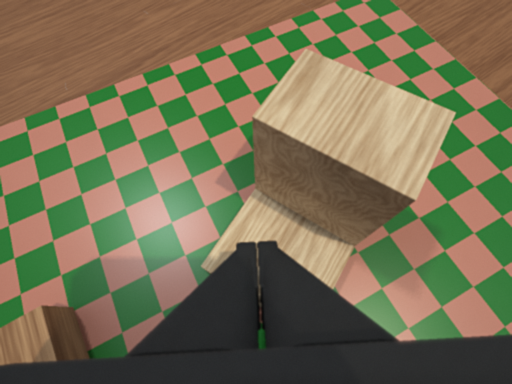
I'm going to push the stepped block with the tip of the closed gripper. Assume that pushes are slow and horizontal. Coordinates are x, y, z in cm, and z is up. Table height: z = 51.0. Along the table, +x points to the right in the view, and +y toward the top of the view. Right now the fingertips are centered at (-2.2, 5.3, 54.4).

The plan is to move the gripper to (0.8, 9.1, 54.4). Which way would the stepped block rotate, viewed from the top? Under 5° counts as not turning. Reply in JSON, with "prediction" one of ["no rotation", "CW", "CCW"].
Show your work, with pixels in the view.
The push goes from (257, 260) to (324, 173).
In the view, it goes mostly up.
The center of mass is at (322, 179). Projected to the push's height, it's at (324, 174).
The push's line passes through the center of mass.
Pushing up, through the center of mass, slides it with almost no turn.
Answer: {"prediction": "no rotation"}

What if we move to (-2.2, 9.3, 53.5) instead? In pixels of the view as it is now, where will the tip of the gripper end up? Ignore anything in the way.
(257, 179)

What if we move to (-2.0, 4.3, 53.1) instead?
(262, 291)
